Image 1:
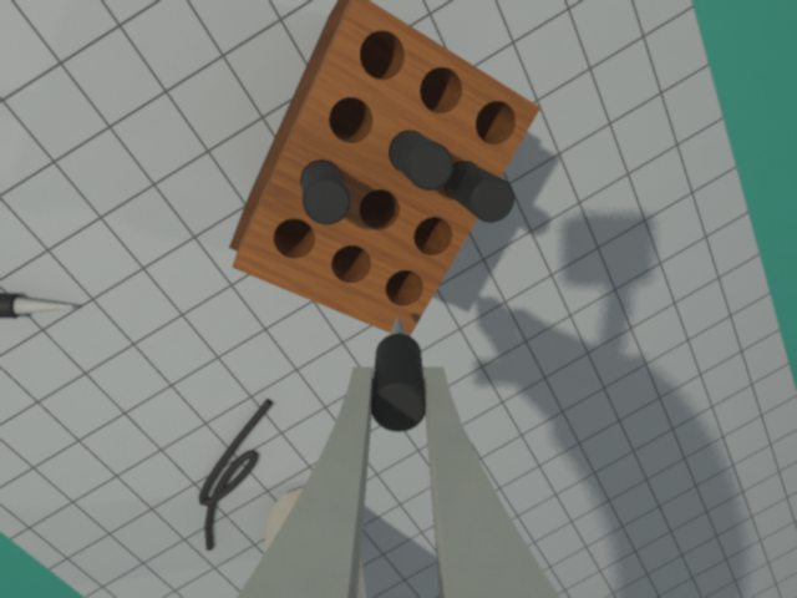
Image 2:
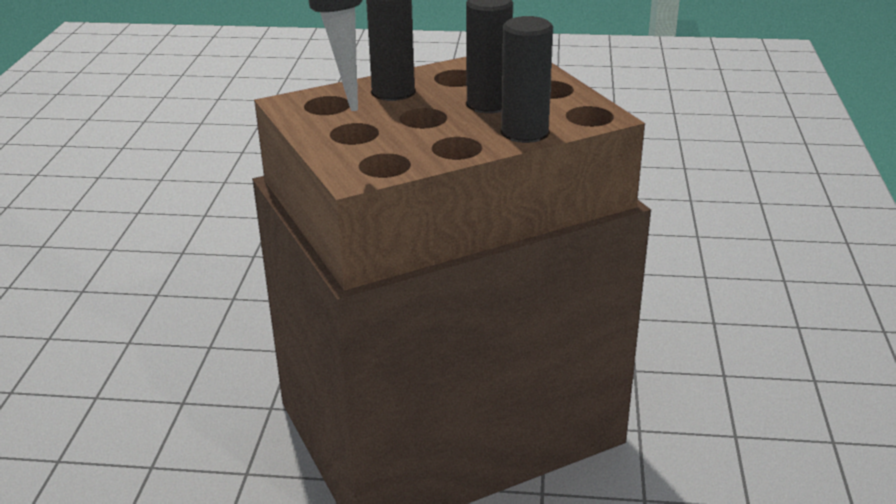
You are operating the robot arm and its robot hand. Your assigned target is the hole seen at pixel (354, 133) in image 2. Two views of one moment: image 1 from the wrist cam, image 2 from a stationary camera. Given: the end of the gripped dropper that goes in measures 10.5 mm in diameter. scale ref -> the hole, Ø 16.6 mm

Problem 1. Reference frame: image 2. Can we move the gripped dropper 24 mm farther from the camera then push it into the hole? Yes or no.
No. Swing the gripped dropper's rear end 5 degrees right and 9 degrees closer to the camera, pivoting on its tip. Then make that move, and push it straight in.
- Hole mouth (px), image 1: (351, 264)
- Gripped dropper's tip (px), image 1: (398, 319)
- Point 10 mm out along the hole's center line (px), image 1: (353, 272)
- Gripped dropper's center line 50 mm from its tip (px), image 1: (398, 378)
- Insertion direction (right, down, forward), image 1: [-0.17, -0.37, 0.91]
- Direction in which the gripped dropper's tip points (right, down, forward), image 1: [0.00, -0.33, 0.94]
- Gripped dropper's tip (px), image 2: (354, 110)
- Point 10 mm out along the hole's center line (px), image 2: (352, 106)
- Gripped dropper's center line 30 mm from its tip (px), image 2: (337, 11)
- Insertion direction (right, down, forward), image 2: [0.01, 0.84, 0.54]
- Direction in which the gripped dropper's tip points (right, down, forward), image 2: [0.12, 0.90, 0.42]
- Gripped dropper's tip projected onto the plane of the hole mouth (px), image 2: (358, 167)
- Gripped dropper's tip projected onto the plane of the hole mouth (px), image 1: (390, 301)
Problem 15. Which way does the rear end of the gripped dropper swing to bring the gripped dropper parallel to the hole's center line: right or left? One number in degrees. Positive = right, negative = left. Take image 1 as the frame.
8
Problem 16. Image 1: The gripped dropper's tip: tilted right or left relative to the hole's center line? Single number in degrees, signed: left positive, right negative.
-8
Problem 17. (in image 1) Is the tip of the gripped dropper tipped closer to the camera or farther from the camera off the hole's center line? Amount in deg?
Farther, 6 degrees
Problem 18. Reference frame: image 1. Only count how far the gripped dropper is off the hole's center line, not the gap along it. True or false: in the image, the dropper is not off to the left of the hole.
True
